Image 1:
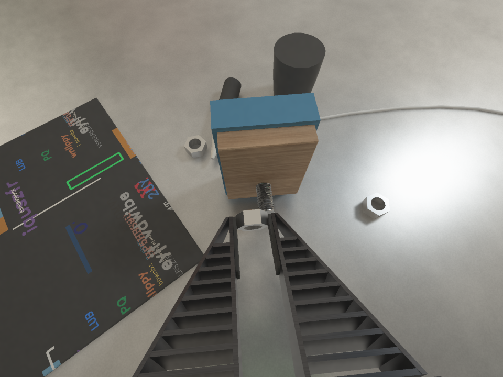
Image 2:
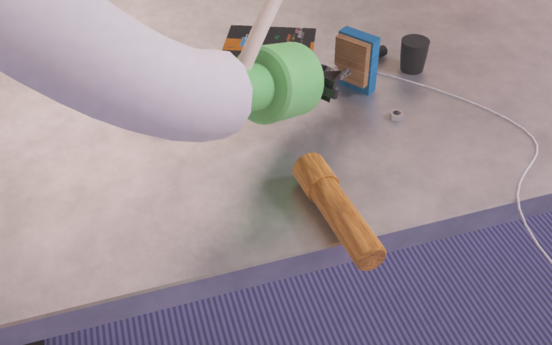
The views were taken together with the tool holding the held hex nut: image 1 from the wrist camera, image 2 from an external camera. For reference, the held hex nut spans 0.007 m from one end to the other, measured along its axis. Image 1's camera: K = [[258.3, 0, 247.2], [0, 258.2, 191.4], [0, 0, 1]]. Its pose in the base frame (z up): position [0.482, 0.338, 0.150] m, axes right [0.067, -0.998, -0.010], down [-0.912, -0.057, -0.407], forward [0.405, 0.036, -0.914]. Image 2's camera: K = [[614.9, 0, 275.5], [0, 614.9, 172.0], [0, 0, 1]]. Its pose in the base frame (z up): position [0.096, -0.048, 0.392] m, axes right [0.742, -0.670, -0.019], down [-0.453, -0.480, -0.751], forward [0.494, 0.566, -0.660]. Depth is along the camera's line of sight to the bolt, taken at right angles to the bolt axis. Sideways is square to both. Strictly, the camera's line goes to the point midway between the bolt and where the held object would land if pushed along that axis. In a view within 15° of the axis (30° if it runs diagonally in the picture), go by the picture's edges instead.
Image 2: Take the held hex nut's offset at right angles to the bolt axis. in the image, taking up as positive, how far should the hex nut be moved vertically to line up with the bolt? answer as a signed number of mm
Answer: -11 mm

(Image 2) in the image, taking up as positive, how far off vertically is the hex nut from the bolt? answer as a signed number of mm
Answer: +11 mm
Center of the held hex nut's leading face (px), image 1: [251, 213]
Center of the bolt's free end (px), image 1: [266, 213]
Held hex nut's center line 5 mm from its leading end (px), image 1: [252, 223]
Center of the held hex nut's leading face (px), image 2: [333, 69]
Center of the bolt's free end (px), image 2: [340, 76]
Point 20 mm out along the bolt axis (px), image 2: [329, 85]
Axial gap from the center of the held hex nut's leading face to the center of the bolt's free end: 2 mm
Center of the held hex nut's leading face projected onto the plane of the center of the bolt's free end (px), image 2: [334, 68]
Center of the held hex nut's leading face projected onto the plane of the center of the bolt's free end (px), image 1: [250, 209]
